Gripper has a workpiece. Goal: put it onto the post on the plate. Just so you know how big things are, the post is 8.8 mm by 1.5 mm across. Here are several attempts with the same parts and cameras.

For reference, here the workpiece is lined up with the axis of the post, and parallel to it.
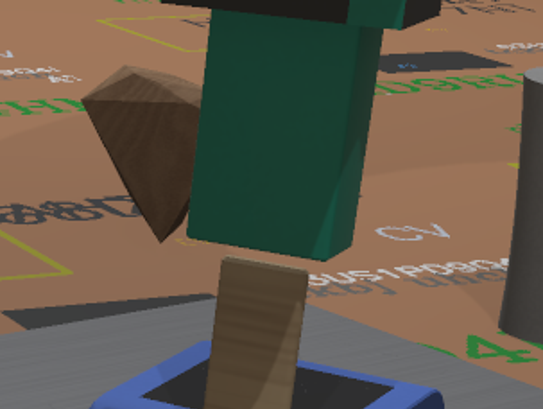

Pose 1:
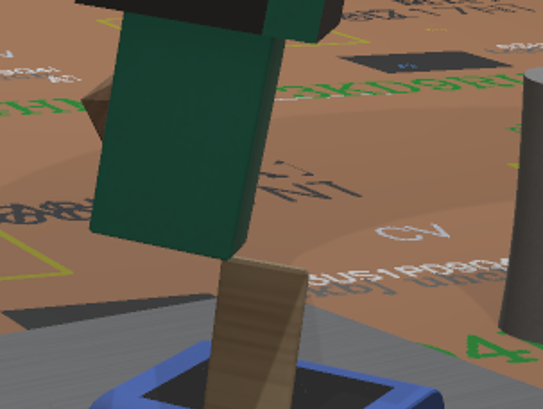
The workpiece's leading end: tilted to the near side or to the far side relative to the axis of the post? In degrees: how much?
far side, 3°

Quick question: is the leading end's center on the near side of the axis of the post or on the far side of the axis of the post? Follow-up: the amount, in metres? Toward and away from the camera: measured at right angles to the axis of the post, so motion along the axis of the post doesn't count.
far side, 0.0034 m

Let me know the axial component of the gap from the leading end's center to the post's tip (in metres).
0.0008 m

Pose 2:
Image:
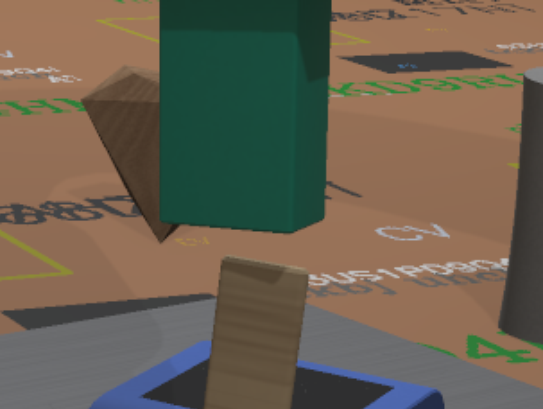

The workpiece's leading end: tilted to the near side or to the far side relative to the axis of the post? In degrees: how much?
near side, 2°

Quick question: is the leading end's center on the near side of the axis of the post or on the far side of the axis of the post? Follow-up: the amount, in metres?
far side, 0.0012 m

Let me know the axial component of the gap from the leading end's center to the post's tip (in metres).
0.0034 m

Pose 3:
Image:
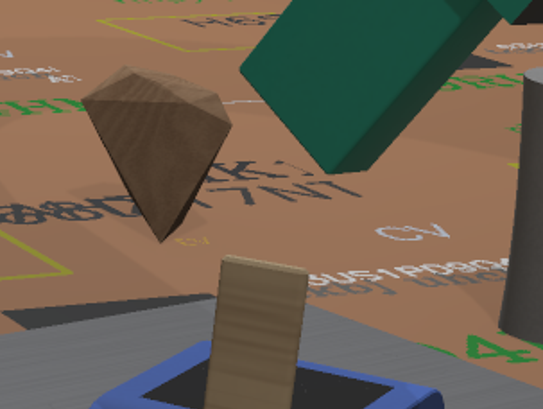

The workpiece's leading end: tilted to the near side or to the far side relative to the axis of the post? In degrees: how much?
far side, 17°

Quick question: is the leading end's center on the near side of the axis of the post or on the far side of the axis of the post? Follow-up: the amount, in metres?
far side, 0.0024 m

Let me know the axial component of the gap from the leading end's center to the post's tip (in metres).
0.0131 m

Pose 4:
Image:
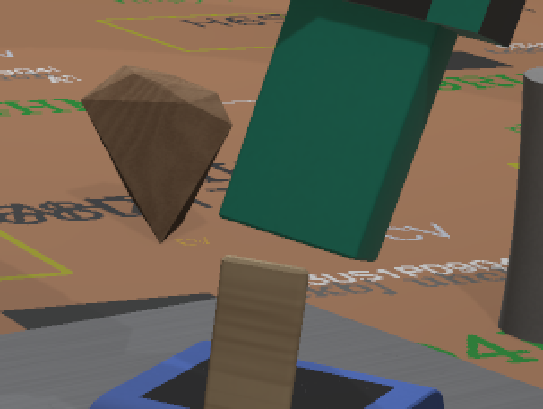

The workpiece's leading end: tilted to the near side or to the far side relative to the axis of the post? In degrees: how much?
near side, 11°

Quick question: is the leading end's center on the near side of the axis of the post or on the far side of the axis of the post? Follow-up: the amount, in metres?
far side, 0.0008 m

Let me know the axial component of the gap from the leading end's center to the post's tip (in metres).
0.0022 m

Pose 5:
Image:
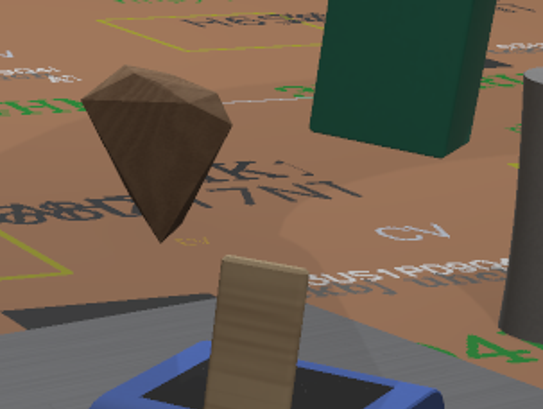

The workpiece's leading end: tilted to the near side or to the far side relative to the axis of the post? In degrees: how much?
far side, 5°

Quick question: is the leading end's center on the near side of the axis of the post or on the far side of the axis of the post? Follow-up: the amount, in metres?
far side, 0.0165 m

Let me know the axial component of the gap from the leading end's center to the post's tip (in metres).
0.0093 m
